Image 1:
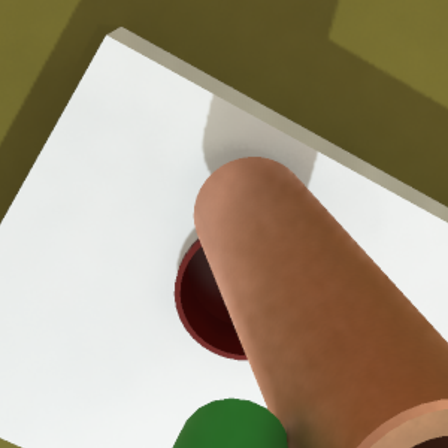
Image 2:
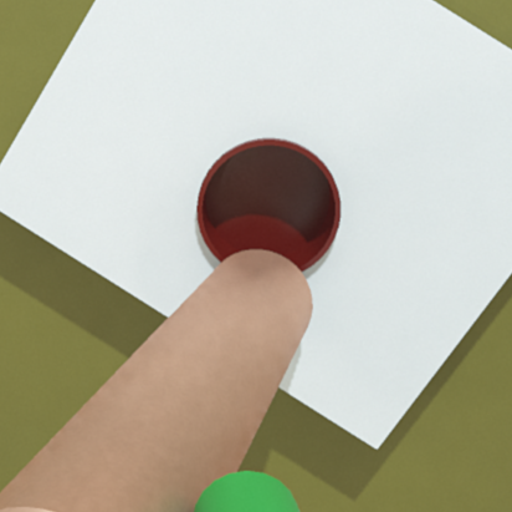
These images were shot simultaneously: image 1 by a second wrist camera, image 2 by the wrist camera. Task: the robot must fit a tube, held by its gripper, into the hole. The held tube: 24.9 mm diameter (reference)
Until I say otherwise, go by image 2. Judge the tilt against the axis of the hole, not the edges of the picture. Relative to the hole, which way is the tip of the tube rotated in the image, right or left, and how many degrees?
Right, 11 degrees
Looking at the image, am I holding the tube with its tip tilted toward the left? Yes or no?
No
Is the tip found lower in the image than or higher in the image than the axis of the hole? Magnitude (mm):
20.4 mm lower
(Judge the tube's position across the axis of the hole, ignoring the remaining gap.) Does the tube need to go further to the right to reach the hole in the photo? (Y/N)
Y
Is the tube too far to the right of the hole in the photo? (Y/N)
N
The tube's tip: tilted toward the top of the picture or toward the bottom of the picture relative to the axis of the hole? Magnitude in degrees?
0°
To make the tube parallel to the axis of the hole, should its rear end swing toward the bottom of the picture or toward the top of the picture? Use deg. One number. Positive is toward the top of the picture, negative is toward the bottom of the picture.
0
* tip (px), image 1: (251, 212)
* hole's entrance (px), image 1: (249, 292)
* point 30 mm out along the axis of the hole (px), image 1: (242, 345)
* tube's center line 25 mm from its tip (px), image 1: (272, 244)
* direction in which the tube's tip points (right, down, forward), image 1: [-0.34, -0.18, 0.92]
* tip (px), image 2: (258, 302)
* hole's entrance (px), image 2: (268, 210)
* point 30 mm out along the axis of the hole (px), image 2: (270, 239)
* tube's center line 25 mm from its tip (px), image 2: (234, 335)
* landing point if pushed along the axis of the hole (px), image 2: (258, 295)
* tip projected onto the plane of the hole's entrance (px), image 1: (252, 205)
